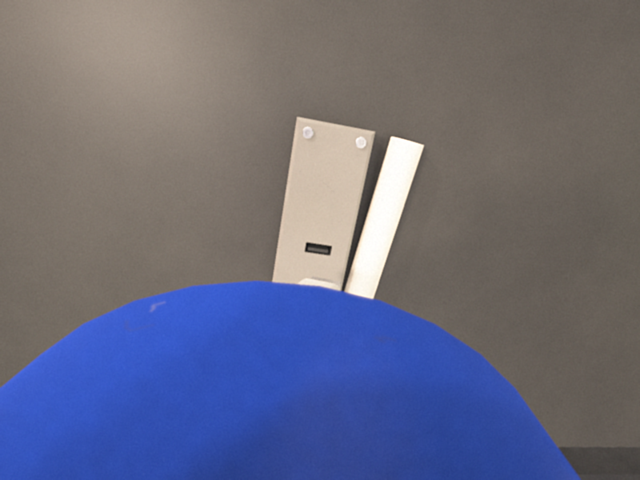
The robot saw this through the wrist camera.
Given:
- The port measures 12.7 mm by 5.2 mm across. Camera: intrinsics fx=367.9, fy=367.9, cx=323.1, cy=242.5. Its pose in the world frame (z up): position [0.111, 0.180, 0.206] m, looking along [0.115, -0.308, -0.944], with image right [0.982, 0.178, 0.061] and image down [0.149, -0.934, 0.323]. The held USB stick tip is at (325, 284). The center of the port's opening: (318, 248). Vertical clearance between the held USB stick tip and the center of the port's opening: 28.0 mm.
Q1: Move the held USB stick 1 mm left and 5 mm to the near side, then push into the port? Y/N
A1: No. Swing the held USB stick's tail end 14.3° right and 13.4° to the far side, pivoting on its tip. Roll it 3.3° clockwise, as seen from its tail end. Then make that move, and slide it straight in.
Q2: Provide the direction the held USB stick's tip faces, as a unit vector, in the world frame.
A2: [0.30, -0.14, -0.94]
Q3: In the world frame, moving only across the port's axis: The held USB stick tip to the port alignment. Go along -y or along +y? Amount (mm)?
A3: +y, 5 mm
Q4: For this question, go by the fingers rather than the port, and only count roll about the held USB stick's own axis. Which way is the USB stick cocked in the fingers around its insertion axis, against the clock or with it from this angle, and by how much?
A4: With the clock, 7.8°
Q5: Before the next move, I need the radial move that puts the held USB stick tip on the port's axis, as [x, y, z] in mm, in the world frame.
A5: [-2.6, 4.8, 0.0]
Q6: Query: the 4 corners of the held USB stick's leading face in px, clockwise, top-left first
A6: (312, 276), (341, 281), (339, 292), (311, 286)
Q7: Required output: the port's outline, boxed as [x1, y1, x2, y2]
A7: [304, 241, 332, 255]
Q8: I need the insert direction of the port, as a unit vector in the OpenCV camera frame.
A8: [-0.06, -0.32, 0.94]
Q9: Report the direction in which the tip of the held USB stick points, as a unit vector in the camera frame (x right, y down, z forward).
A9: [0.22, -0.13, 0.97]
